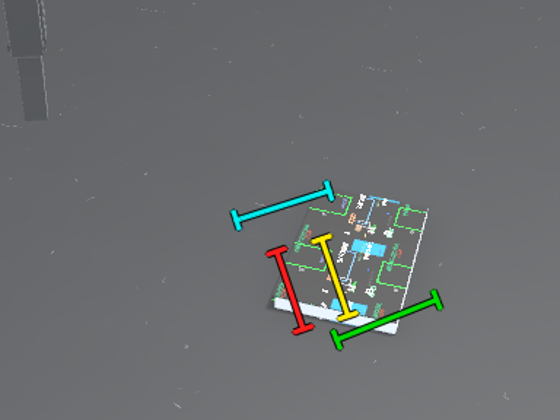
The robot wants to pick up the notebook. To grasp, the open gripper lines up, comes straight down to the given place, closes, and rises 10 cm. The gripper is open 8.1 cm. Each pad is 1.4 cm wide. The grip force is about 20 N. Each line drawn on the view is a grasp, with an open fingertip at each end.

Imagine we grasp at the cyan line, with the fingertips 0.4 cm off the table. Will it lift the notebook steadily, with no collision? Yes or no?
No
